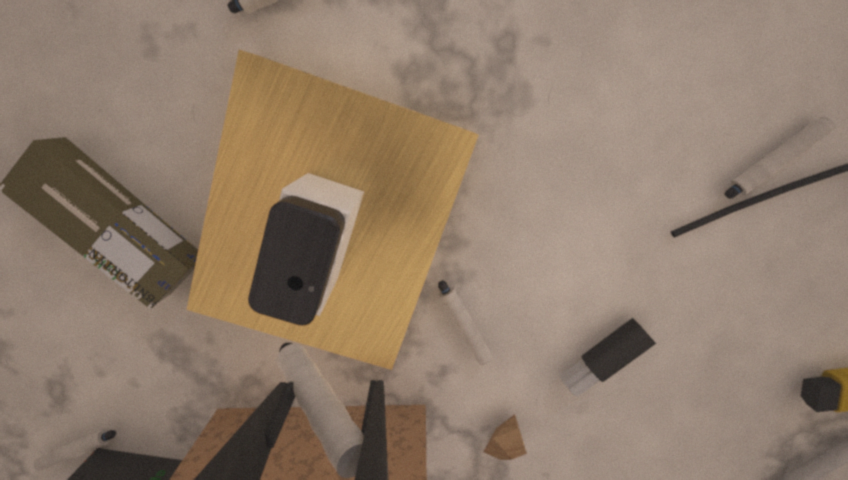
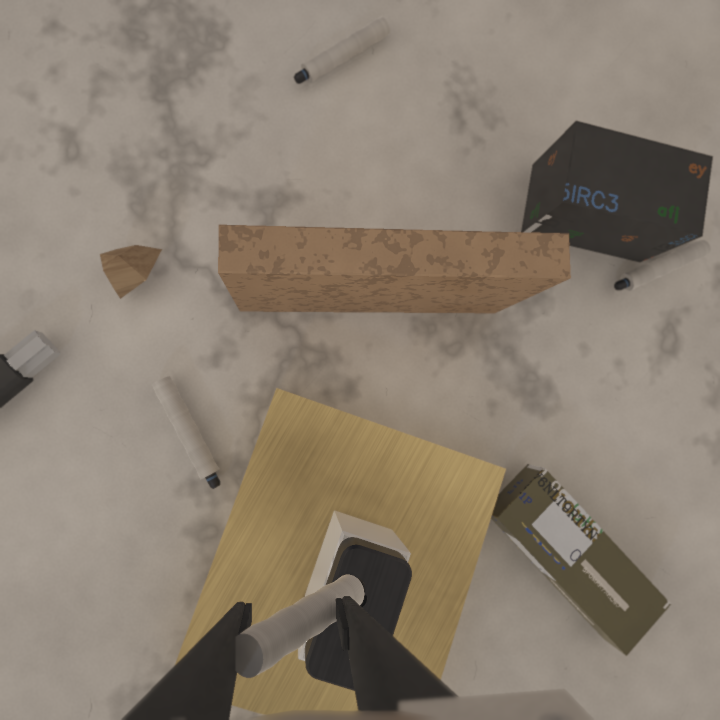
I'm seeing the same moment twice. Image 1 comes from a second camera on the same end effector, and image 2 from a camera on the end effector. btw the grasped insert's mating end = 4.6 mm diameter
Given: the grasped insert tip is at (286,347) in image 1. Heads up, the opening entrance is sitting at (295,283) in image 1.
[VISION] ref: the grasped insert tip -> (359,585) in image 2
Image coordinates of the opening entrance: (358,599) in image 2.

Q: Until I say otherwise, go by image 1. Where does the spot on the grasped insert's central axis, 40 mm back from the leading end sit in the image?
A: (337,432)
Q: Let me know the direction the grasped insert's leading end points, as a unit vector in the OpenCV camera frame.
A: [-0.54, -0.27, 0.80]
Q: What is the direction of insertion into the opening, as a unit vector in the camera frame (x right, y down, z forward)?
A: [0.00, -0.30, 0.95]
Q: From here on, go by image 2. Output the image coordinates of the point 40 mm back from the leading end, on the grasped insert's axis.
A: (274,638)
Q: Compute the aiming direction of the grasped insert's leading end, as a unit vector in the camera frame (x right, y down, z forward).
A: [0.43, 0.10, 0.90]
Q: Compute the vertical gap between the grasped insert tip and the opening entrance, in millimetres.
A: 21.7 mm
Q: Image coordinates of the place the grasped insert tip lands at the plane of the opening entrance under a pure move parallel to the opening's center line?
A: (350,562)
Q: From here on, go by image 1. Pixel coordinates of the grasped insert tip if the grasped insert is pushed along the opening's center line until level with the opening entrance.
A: (305,313)
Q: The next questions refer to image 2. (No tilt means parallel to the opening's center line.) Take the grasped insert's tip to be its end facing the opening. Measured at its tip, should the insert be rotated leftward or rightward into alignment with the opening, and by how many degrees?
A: Leftward, 30°
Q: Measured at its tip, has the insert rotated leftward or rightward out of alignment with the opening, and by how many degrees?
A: Rightward, 30°
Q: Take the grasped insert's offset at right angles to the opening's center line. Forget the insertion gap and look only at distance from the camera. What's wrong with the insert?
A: Too close to the camera.
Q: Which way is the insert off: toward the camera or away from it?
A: Toward the camera, 11.2 mm.
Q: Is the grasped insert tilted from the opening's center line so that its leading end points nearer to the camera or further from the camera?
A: further
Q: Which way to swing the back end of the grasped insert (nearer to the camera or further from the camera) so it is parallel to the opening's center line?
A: further
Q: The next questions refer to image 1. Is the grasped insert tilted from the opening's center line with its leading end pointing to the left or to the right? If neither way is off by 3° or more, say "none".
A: left
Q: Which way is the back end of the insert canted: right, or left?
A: It's canted right.
